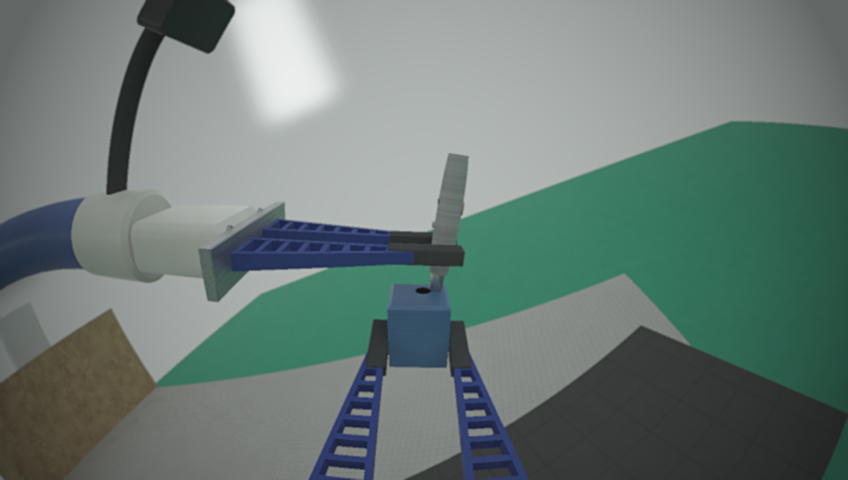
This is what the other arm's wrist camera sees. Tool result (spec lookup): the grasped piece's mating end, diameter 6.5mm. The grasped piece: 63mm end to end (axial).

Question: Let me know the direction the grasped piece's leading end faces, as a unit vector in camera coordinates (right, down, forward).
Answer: [-0.15, 0.96, 0.25]
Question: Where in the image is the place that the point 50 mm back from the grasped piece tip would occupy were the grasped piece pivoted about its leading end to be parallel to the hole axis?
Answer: (439, 183)
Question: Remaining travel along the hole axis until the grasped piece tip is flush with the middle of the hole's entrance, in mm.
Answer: 1.0 mm
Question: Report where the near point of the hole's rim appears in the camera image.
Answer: (422, 294)
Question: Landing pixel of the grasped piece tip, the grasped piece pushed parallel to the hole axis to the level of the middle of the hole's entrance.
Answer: (435, 291)
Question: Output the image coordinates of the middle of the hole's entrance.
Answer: (423, 290)
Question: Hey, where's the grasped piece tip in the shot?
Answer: (435, 289)
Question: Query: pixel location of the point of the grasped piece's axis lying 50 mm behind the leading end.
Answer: (453, 184)
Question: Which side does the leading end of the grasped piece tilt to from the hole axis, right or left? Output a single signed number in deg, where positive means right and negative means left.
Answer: -7
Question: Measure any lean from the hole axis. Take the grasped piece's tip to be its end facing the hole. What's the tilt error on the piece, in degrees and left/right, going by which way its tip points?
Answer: 7° left
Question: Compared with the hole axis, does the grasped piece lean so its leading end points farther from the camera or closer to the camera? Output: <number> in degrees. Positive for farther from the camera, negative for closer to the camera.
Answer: -3
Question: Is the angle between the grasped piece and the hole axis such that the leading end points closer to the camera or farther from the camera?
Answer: closer
